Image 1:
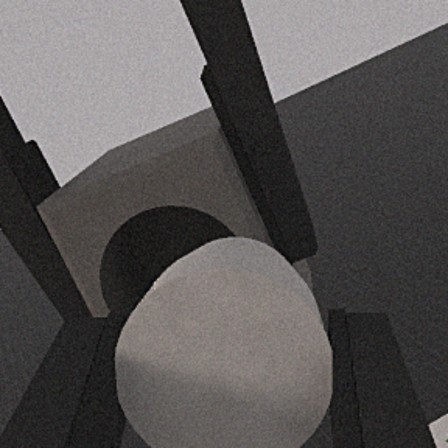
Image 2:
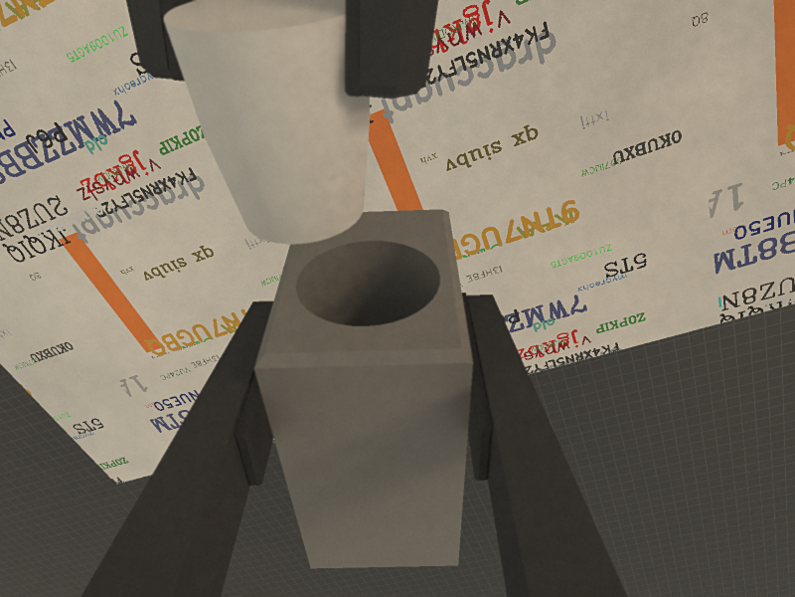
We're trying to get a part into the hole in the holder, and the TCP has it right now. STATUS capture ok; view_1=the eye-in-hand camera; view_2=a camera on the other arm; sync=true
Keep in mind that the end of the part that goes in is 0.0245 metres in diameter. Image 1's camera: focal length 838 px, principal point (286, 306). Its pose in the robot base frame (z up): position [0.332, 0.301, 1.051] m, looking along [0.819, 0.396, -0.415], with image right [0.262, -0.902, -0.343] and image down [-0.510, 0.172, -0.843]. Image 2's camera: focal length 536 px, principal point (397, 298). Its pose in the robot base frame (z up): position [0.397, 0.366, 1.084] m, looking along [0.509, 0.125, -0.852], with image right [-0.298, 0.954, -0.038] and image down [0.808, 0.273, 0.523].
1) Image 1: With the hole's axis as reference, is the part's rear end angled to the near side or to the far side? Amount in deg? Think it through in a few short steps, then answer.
If it were straight, the part would be seen about 19° from end-on
It's seen about 17° from end-on
Its rear end leans 19 - 17 = 2° to the near side, so its leading end points to the far side
Answer: near side, 2 degrees

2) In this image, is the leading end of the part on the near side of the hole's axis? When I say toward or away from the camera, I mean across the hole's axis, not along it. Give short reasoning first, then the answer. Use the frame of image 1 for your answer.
Image 1: leading end at (236, 300), hole at (175, 280)
Image 2: leading end at (304, 210), hole at (368, 279)
Let g be the gap along the axis, d the offset away from image 1's camera, and s the offset to the right in image 1
s ≈ 10.1 mm
In image 1 it looks -0.5 mm out along the axis: 0.32 g + 0.94 d - 0.11 s = -0.5
In image 2 it looks 12.3 mm out along the axis: 0.81 g + 0.42 d + 0.4 s = 12.3
Solving: g = 12.0 mm, d = -3.4 mm
Answer: yes

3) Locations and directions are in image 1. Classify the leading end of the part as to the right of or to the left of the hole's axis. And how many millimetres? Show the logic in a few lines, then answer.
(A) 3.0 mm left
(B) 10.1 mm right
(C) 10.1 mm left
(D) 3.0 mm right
Leading end at (236, 300), hole at (175, 280)
Gap along the axis ≈ 11.8 mm
Pushed straight in, it lands at (240, 277)
Its miss has a component of 61.3 px right
Scale that way ≈ 6.05 px/mm
Offset = 61.3 / 6.05 = 10.1 mm
Answer: B
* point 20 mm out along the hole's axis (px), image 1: (159, 321)
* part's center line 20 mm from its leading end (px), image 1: (229, 344)
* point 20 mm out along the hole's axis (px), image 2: (359, 172)
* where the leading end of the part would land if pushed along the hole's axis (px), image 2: (313, 268)

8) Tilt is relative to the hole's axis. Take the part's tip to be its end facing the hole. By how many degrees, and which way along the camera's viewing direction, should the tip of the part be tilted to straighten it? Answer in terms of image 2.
2° toward the camera
